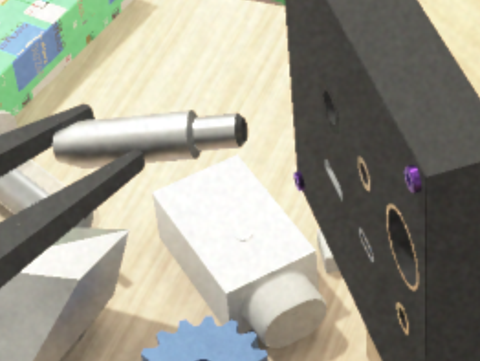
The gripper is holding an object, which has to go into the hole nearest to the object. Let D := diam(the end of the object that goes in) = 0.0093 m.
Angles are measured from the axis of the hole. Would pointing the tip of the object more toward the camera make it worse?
Yes

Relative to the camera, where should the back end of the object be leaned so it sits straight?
Toward the camera

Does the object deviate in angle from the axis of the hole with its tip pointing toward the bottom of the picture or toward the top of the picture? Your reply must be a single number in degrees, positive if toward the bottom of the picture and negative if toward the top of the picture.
9

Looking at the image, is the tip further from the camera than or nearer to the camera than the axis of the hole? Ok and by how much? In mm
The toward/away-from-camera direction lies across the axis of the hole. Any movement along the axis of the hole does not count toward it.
Hard to tell from this view: somewhere between 4.0 mm nearer and 6.0 mm further. A closer look or another angle would help.
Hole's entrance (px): (329, 107)
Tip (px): (244, 129)
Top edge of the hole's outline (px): (325, 90)
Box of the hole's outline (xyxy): [323, 90, 335, 124]
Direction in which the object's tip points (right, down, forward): [0.96, -0.10, -0.25]
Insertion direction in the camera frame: [0.95, -0.24, 0.21]
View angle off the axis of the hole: 77°
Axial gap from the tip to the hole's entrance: 23.4 mm
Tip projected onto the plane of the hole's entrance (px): (328, 107)
